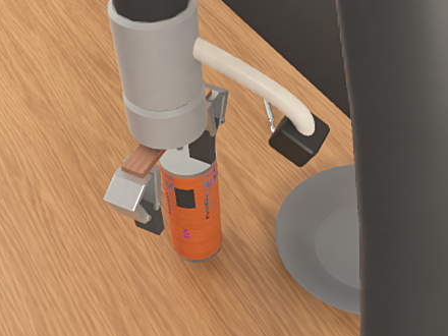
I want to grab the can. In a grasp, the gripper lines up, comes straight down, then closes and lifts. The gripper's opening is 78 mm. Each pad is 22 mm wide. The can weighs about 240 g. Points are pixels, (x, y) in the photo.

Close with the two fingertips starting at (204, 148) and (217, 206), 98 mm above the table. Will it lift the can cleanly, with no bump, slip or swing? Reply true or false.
true
